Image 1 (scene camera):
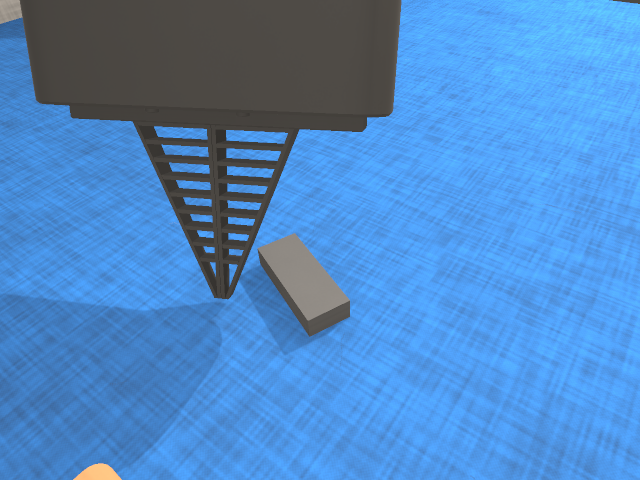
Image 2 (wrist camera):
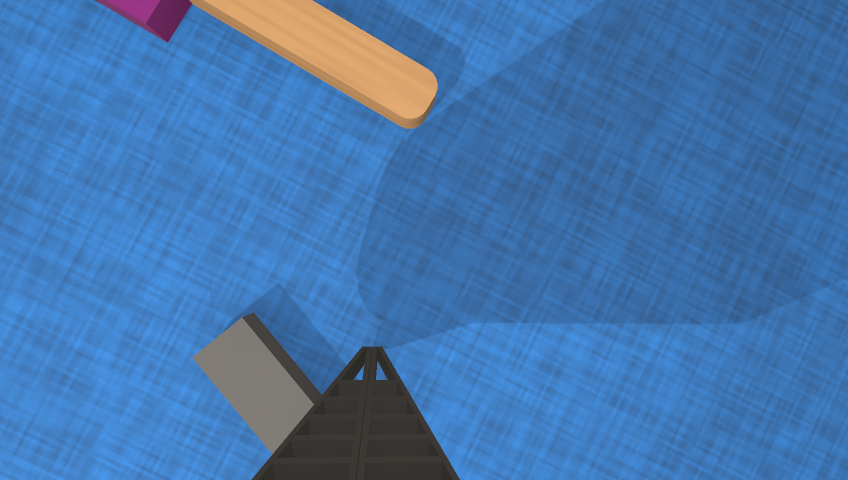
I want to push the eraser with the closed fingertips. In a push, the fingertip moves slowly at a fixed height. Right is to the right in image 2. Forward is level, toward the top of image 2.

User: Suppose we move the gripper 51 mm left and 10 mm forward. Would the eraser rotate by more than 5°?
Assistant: Yes
